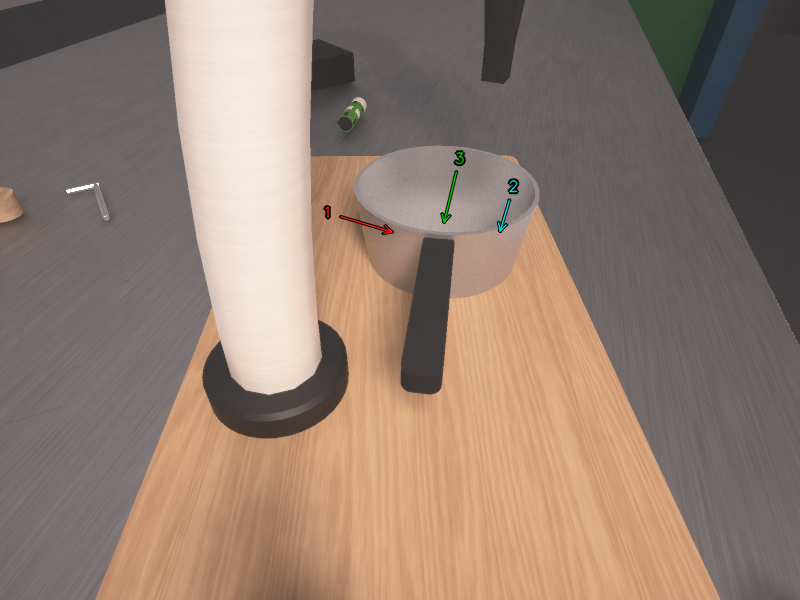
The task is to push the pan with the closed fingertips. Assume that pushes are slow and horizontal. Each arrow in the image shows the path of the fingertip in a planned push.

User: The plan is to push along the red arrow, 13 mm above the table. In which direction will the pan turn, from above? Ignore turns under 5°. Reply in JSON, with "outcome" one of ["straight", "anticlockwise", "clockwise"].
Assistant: {"outcome": "straight"}
